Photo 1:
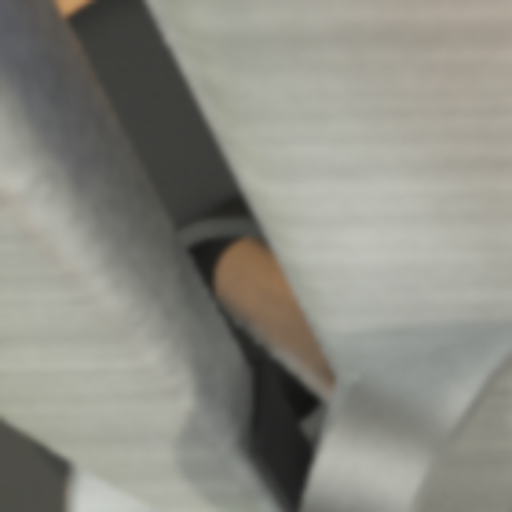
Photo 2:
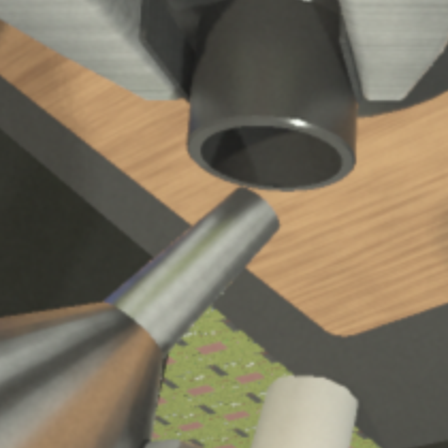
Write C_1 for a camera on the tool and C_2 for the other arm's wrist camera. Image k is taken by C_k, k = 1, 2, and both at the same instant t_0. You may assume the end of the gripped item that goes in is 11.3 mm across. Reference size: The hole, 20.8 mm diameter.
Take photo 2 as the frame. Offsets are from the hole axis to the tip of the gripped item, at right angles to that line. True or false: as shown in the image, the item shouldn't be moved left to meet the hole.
True
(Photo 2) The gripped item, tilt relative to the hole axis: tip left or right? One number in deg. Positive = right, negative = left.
36
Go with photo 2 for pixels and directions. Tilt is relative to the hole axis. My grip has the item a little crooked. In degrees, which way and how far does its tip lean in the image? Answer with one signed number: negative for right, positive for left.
-36°
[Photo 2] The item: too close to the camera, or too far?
Too far
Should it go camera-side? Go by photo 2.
Yes.
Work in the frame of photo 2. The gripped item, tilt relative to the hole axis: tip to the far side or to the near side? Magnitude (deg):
far side, 11°
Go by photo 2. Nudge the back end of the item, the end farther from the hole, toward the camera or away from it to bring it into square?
Away from it
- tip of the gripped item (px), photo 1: (254, 282)
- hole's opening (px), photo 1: (243, 338)
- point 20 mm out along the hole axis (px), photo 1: (211, 367)
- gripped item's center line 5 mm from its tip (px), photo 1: (278, 299)
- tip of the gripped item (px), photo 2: (256, 210)
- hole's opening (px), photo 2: (272, 159)
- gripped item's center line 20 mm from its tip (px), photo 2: (166, 298)
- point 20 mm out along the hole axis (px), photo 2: (264, 286)
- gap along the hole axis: 6 mm
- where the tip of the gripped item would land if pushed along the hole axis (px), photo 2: (259, 176)
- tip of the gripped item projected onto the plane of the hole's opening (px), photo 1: (262, 276)
